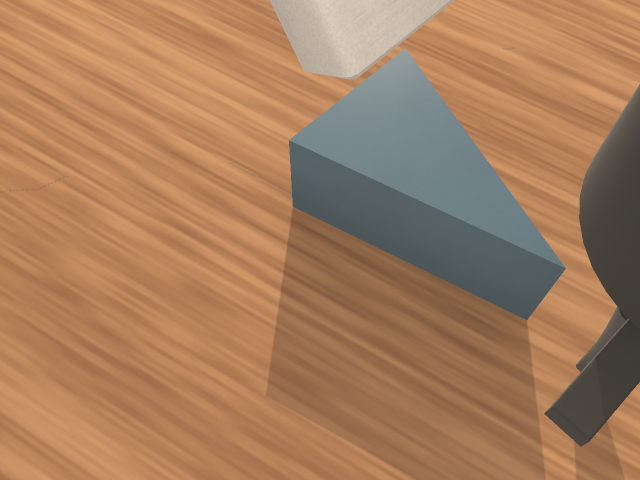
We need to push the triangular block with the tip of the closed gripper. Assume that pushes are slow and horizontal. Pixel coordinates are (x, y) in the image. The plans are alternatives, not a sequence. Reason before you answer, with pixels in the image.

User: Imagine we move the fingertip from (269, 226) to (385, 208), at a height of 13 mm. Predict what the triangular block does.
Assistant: Center of mass: (407, 181)
Looking along the push, its line passes 5 mm right of the center of mass.
The fingertip meets that side 51° from head-on, so it slides along it, and the force ends up left of the center of mass.
That turns it clockwise.
Answer: It slides, and turns clockwise by about 15° (seen from above).

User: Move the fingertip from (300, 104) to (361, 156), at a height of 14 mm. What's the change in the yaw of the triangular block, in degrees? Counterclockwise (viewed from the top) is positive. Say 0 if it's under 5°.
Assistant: Center of mass: (407, 181)
The line of the push goes through the center of mass.
That leaves almost no lever to turn it.
Answer: 0

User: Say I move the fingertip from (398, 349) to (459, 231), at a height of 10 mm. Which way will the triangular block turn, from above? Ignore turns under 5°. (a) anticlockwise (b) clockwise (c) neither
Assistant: Center of mass: (407, 181)
Looking along the push, its line passes 23 mm right of the center of mass.
Pushing on the right turns it counterclockwise.
Answer: a
